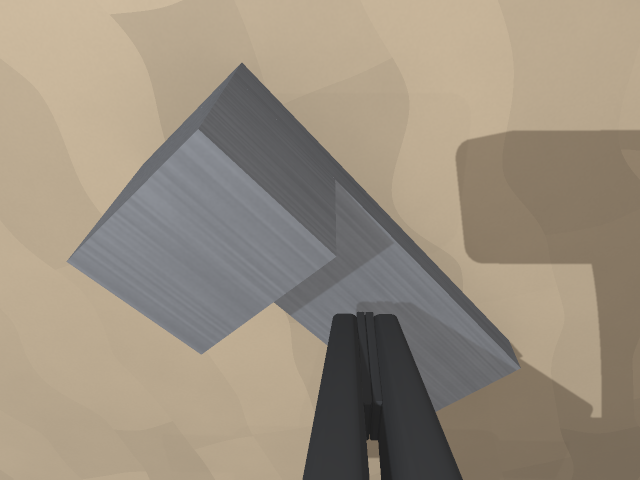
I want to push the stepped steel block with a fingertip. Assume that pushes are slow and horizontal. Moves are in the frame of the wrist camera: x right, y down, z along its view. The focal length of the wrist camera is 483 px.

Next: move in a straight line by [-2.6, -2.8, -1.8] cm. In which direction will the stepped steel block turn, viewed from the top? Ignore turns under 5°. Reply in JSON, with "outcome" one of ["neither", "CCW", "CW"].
{"outcome": "neither"}
